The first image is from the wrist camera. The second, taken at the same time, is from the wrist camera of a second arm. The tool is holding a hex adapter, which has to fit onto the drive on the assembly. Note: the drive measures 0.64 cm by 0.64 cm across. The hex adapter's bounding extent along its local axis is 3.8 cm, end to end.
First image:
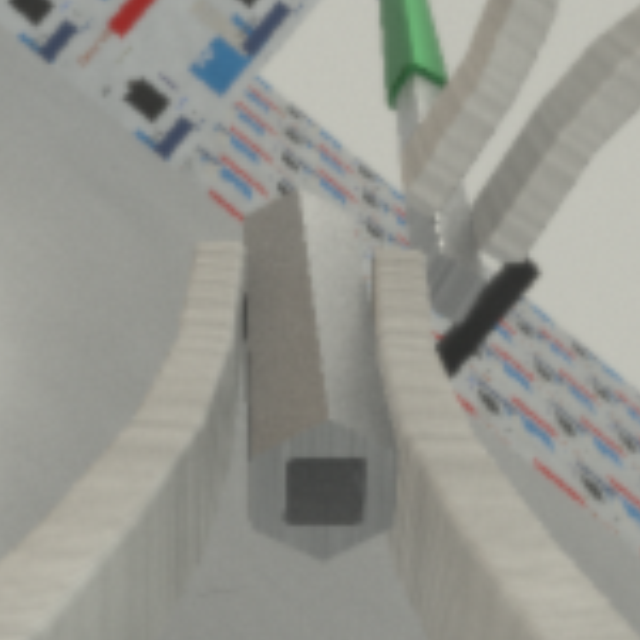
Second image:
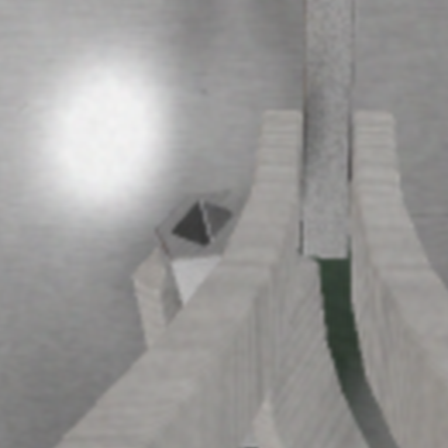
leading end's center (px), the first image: [296, 242]
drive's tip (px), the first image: [449, 289]
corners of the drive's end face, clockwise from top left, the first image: [439, 253], [488, 280], [459, 326], [411, 298]
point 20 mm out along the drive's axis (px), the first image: [464, 382]
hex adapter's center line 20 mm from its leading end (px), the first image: [310, 355]
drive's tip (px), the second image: [326, 240]
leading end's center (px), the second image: [202, 222]
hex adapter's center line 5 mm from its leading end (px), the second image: [209, 249]
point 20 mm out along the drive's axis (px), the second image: [324, 355]
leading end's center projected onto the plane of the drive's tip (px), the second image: [202, 215]
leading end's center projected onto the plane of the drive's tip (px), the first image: [297, 237]
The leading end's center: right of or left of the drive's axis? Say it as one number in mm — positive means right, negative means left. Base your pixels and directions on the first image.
-17.1
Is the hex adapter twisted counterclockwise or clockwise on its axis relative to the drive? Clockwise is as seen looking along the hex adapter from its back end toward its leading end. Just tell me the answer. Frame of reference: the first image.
counterclockwise
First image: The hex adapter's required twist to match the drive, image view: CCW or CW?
CW
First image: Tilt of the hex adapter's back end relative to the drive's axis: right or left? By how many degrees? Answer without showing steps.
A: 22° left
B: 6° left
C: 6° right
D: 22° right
C
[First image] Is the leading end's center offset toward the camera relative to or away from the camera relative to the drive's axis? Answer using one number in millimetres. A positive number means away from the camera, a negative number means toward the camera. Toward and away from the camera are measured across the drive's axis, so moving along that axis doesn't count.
-6.3
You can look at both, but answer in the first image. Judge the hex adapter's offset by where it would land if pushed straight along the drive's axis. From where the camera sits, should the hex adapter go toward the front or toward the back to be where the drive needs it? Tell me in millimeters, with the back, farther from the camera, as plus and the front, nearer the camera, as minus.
+6.3 mm
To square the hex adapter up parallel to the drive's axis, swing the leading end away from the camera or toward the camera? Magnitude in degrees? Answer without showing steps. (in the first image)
9° away
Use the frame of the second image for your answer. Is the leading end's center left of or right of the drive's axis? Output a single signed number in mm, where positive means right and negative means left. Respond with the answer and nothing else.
-17.3
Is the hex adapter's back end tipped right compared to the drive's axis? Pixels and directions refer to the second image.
yes
